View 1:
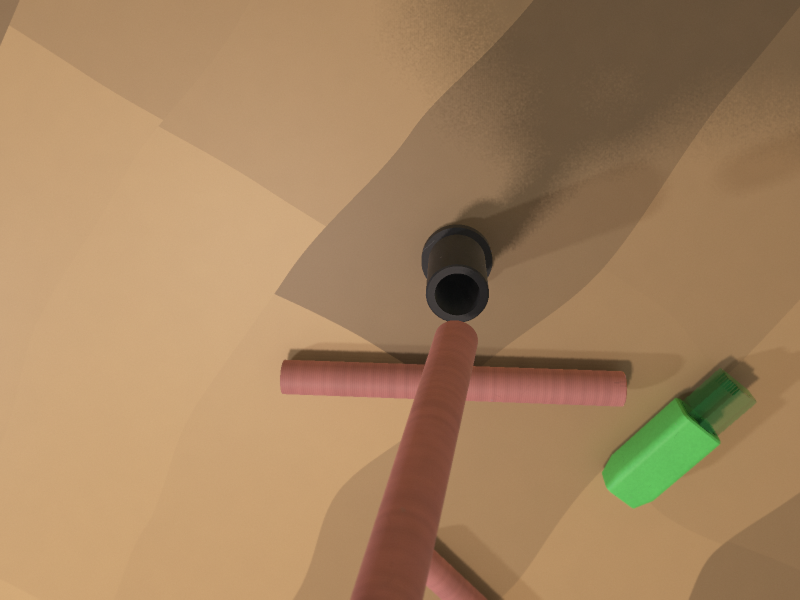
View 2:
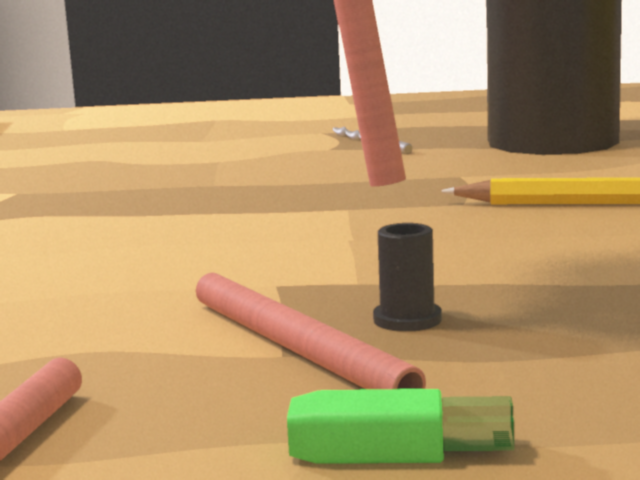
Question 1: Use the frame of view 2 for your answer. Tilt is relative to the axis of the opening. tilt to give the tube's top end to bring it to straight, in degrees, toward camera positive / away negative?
+3°
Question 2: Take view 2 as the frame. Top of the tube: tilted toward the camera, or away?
Away
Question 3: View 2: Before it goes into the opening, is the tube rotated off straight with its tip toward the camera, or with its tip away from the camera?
It's rotated with its tip toward the camera.
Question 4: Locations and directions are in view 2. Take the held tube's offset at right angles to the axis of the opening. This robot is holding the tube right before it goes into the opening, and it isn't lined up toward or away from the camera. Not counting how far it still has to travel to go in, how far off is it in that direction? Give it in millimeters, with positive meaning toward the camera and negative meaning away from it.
+3.0 mm
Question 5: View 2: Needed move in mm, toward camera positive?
-3.0 mm
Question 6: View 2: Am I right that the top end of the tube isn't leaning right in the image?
Yes
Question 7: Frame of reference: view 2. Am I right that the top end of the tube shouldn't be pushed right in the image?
No
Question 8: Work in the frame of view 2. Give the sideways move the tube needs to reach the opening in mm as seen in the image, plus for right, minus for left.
+4.3 mm
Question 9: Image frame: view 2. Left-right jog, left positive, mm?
-4.3 mm
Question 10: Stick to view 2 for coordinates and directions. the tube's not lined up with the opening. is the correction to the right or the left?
to the right
